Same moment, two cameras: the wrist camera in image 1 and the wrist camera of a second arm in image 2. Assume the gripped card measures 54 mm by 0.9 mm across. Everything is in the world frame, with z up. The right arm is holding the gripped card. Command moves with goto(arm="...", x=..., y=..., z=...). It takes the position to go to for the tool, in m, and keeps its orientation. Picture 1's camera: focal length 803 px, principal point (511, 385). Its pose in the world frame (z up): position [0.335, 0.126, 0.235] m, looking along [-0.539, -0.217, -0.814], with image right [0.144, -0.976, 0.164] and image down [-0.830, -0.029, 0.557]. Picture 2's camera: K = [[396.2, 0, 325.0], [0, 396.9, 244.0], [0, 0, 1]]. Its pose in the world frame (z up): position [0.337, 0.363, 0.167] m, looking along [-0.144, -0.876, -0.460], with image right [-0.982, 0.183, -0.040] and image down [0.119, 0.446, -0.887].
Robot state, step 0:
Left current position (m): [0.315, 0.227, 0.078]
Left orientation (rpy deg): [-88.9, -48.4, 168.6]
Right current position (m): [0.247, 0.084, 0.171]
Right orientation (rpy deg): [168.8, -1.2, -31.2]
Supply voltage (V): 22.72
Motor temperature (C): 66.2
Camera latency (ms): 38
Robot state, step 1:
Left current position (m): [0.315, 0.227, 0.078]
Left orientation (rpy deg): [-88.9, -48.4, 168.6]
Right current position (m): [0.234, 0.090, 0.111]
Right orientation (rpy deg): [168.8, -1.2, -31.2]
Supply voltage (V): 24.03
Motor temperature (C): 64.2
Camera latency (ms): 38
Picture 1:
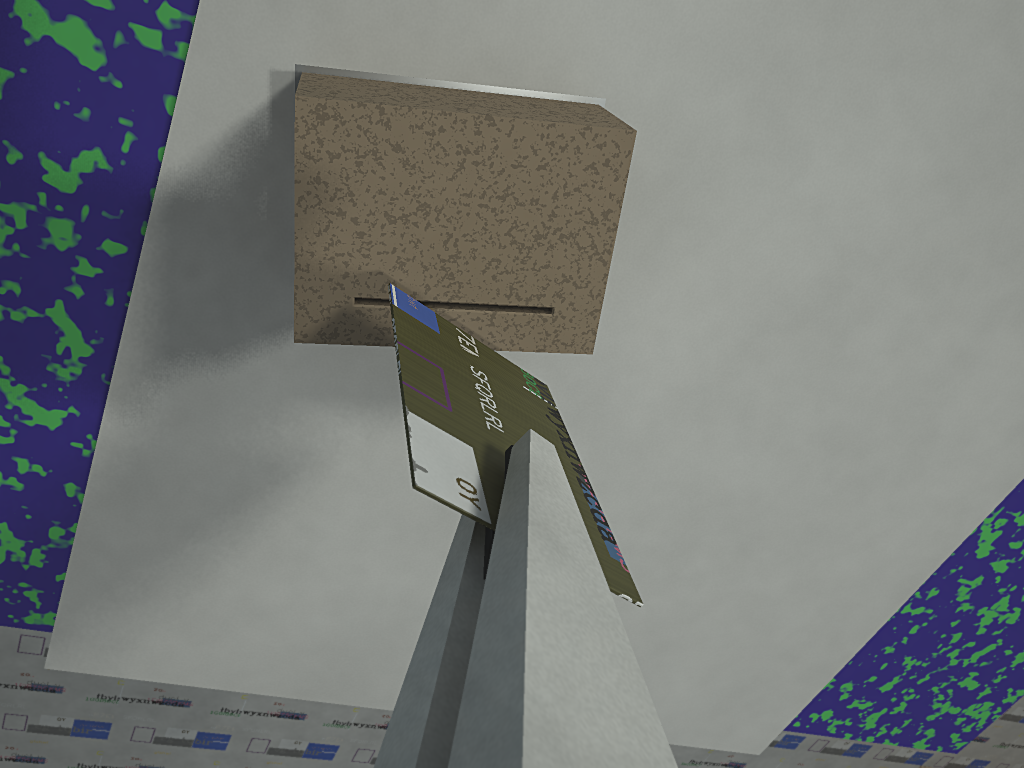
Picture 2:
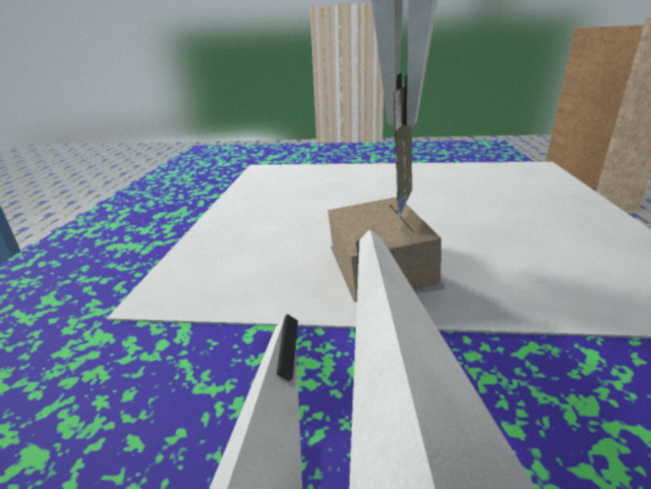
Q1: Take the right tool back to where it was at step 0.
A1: goto(arm="right", x=0.247, y=0.084, z=0.171)
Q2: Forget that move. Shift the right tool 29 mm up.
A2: goto(arm="right", x=0.234, y=0.090, z=0.140)
